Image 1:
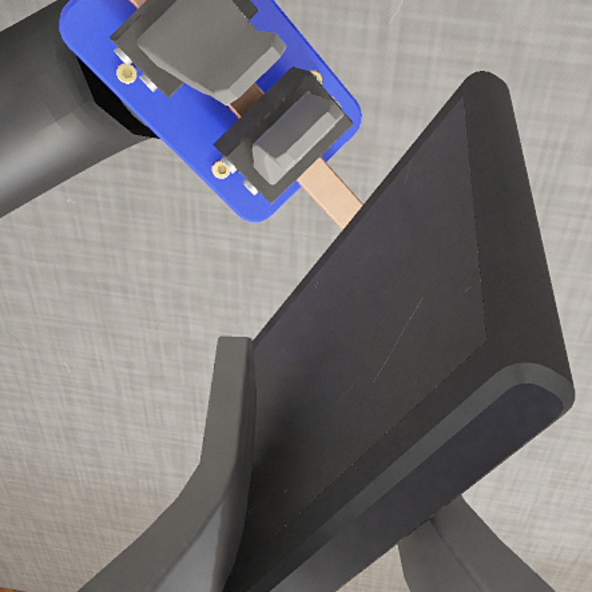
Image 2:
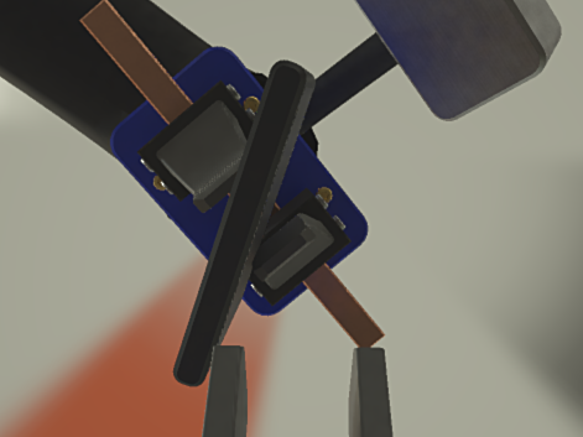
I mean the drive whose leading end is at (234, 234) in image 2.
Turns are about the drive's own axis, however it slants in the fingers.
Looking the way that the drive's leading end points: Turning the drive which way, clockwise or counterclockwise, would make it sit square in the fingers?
counterclockwise
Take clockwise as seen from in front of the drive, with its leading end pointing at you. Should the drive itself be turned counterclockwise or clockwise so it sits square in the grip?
clockwise
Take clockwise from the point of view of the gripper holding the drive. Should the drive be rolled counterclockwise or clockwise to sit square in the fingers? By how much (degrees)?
counterclockwise, 32.0°
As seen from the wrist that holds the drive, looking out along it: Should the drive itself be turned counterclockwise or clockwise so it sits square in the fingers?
counterclockwise
